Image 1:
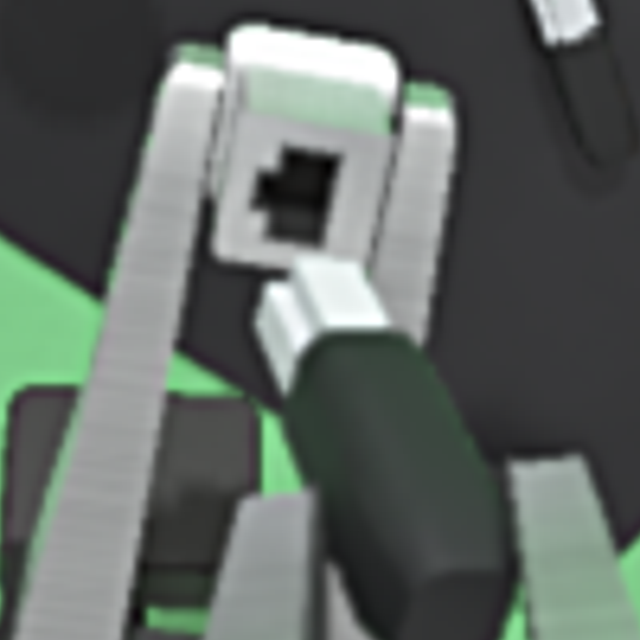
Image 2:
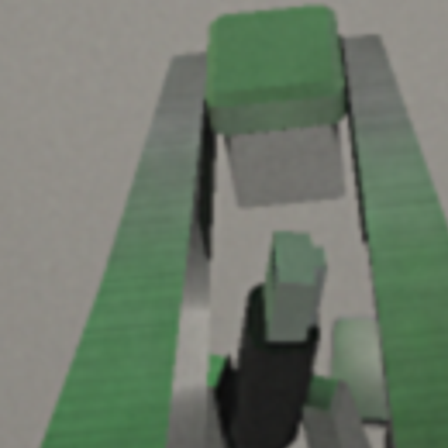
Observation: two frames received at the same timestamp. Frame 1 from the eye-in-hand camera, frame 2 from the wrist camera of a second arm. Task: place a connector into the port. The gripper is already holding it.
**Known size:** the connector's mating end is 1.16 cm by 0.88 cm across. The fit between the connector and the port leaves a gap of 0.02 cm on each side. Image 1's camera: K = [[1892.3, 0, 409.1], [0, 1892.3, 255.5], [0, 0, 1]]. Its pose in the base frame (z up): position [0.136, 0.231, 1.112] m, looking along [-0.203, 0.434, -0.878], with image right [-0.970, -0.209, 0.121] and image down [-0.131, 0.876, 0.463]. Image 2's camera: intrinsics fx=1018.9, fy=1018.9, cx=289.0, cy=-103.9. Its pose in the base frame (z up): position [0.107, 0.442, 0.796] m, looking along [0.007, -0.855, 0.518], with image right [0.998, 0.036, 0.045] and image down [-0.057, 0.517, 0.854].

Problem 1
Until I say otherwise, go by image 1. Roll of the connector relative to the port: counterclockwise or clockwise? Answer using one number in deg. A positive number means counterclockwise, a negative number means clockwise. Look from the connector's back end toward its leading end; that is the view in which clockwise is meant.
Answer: -3
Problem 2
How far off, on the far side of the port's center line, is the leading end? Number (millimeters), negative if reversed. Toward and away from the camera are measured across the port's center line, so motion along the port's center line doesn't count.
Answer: 3.3
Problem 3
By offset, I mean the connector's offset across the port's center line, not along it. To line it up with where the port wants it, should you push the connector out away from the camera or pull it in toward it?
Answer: Pull in
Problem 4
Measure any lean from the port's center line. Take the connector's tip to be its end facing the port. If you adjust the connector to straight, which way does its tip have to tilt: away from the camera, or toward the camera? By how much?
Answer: Away from the camera, 6 degrees
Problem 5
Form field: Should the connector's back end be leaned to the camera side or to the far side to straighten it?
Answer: The back end should be leaned 6° to the camera side.
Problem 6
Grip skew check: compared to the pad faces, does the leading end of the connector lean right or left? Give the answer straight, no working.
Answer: left
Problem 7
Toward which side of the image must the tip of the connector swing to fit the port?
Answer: Right
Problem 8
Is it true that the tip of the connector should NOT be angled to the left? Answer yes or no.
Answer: yes
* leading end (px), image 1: (311, 306)
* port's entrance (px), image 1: (302, 197)
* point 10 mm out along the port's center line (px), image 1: (303, 236)
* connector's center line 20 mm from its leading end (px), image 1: (363, 418)
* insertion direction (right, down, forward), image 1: [-0.06, -0.45, 0.89]
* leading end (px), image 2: (294, 256)
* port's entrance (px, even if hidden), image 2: (289, 160)
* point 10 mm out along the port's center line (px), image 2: (295, 202)
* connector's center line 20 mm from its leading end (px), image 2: (280, 332)
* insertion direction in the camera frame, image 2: [-0.11, -0.84, -0.53]
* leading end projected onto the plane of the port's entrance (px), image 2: (282, 175)
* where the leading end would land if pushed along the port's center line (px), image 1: (308, 223)
